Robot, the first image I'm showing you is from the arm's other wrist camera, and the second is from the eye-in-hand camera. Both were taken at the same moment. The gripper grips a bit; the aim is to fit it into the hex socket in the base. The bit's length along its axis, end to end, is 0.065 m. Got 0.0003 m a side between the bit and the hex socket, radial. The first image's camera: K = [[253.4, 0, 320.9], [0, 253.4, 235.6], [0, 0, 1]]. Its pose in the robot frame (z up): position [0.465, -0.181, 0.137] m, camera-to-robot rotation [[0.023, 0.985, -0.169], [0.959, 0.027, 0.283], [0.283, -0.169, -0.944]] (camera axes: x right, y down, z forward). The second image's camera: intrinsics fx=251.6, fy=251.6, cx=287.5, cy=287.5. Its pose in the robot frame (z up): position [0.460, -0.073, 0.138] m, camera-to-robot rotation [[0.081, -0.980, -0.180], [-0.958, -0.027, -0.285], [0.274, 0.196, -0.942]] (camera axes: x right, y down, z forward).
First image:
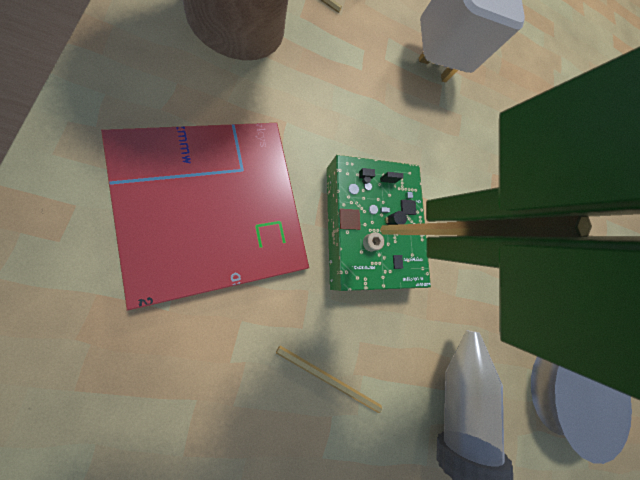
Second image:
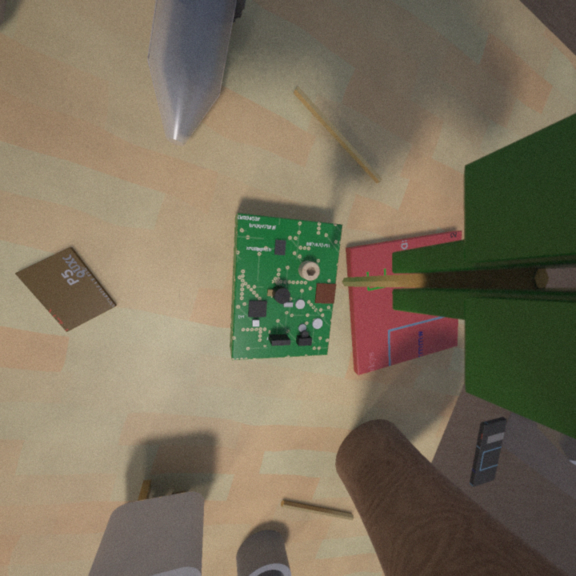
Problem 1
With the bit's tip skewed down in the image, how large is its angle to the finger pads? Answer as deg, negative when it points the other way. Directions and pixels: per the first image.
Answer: 0

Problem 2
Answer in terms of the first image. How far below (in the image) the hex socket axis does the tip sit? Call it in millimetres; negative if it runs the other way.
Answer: -3.6

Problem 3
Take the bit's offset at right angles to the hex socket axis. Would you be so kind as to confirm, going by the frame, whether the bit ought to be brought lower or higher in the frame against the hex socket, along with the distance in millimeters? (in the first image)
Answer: Lower, 3.6 mm

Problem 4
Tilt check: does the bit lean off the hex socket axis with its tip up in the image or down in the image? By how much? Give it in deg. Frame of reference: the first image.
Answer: 10° up

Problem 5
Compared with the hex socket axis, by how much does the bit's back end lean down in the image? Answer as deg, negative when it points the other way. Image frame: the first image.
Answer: 10

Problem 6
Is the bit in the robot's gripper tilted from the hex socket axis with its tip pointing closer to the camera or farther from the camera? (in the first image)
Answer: Farther

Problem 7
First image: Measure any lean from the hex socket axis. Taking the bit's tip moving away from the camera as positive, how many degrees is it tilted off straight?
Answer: 3°

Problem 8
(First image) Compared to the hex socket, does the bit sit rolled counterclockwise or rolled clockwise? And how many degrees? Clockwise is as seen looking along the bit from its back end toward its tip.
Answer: Unclear from this view: probably between 6° clockwise and 23° counterclockwise. A closer look or another angle would help.

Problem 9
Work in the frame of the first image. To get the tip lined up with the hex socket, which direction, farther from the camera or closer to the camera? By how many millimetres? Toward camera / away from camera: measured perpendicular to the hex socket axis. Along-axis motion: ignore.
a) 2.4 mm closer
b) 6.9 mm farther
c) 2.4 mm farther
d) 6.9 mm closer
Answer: b
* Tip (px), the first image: (384, 229)
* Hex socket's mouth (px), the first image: (376, 240)
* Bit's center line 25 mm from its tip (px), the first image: (424, 229)
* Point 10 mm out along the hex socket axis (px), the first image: (387, 237)
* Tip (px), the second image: (346, 281)
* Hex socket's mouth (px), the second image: (311, 271)
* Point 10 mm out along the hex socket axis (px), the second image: (319, 274)
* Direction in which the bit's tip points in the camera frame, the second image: [-0.28, -0.01, 0.96]
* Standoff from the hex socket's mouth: 20.7 mm
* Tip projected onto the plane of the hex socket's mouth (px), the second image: (325, 274)
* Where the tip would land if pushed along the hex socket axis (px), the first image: (362, 238)

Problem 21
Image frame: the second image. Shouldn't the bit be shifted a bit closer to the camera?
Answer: Yes

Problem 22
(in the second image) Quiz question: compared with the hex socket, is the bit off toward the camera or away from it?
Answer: Away from it
